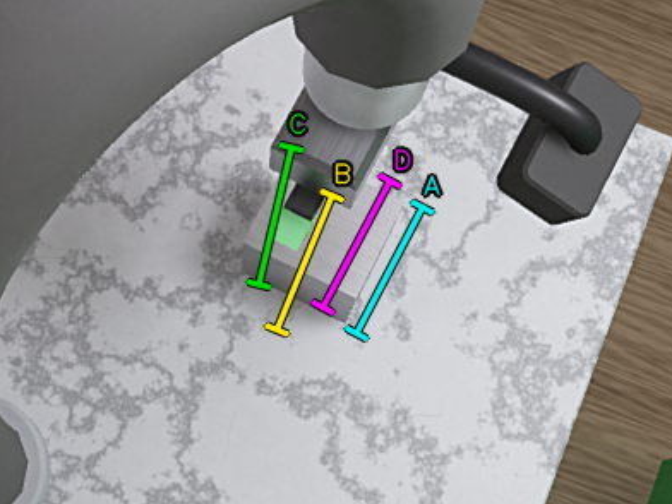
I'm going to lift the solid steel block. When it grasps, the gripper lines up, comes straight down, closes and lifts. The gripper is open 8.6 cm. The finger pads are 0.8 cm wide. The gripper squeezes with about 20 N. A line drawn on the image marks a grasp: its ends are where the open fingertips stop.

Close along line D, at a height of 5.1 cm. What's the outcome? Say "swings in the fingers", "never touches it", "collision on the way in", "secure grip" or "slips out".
swings in the fingers
